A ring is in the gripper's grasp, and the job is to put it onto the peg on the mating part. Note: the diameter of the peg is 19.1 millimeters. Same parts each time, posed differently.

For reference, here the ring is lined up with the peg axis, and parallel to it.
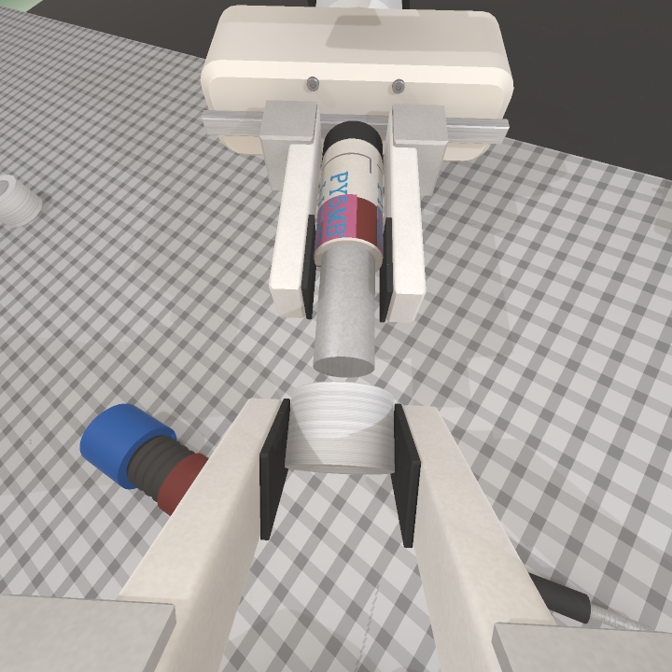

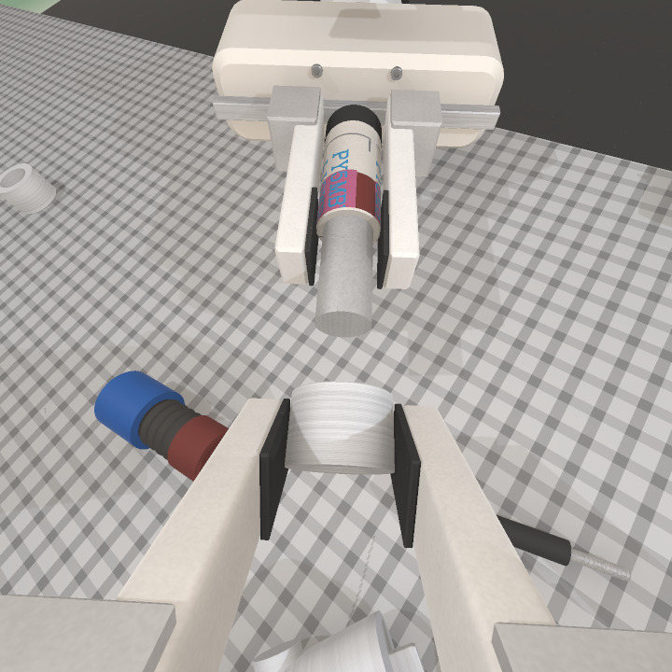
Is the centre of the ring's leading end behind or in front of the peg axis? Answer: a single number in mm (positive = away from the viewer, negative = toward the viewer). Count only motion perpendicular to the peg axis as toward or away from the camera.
-2.6
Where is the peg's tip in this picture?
(343, 325)
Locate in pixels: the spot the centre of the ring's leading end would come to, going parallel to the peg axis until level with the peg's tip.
(346, 321)

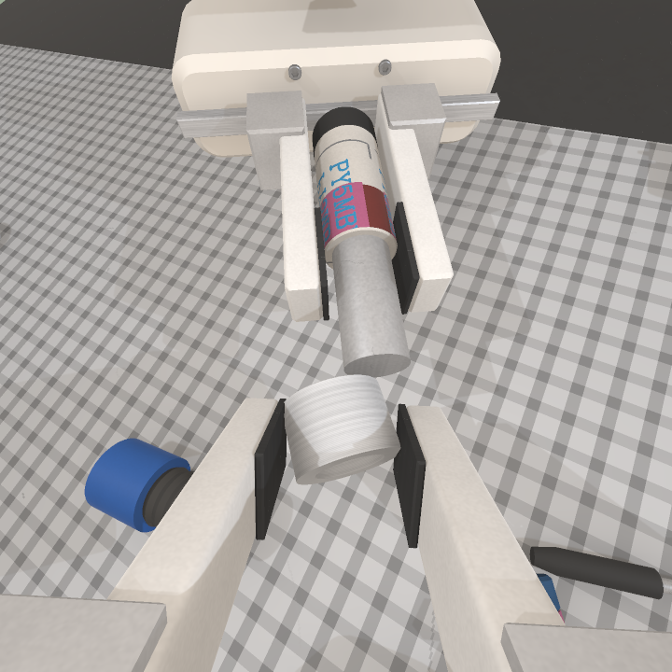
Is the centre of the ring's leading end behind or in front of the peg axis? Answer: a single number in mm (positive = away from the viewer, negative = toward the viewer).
8.3
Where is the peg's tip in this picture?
(377, 366)
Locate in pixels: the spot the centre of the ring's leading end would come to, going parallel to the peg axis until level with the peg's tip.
(329, 381)
